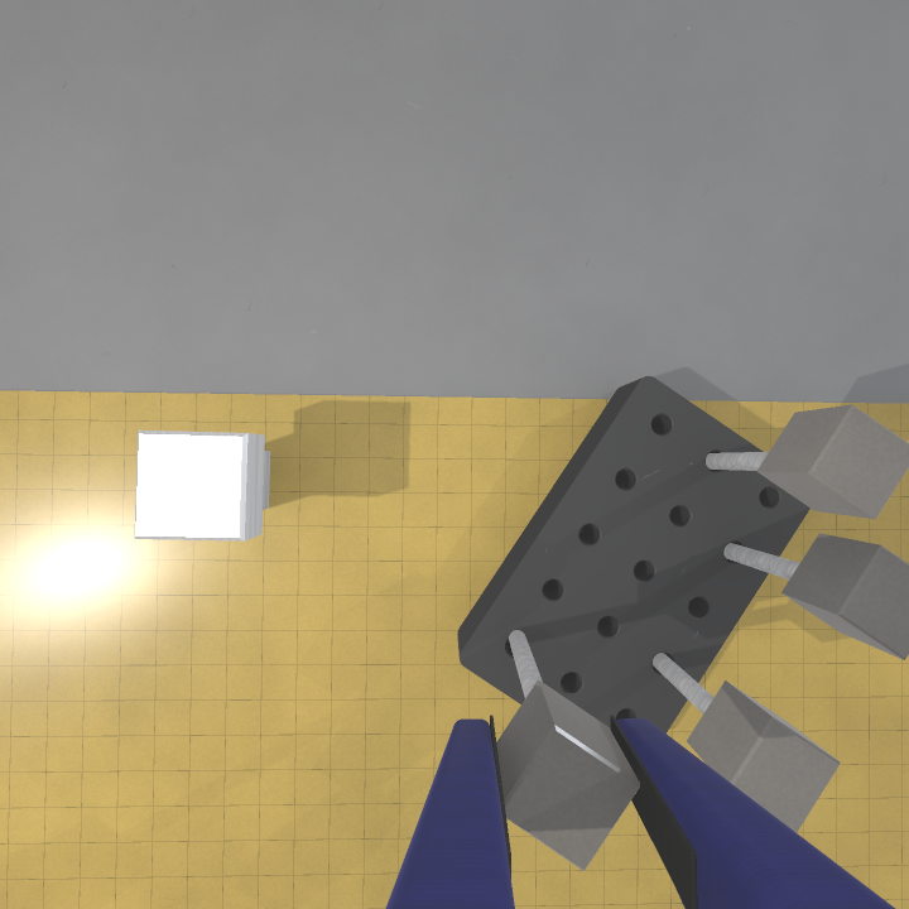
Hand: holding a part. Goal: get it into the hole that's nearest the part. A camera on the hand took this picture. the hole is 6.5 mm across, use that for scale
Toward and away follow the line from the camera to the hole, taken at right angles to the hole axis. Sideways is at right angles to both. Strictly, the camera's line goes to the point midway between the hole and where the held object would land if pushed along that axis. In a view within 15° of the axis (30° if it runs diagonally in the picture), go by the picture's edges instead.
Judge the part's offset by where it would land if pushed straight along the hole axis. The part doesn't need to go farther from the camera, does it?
Yes, it does.
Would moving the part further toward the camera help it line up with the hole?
No
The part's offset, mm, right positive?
1.2 mm
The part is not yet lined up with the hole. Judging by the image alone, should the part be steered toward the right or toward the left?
Toward the left
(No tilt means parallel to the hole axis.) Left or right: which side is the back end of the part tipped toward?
Left
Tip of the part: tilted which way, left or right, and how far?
2° to the right
